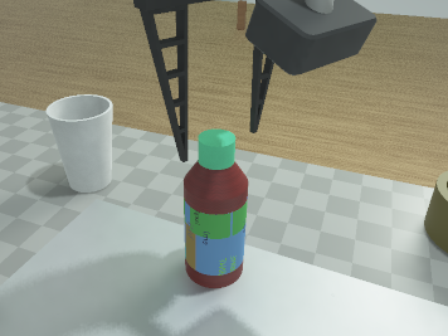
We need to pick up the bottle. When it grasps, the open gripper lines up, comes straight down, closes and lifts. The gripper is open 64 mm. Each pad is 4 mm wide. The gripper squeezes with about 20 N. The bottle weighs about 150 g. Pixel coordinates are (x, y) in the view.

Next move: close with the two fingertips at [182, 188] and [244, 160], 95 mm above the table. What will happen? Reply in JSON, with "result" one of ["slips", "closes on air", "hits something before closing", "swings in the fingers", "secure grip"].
{"result": "secure grip"}
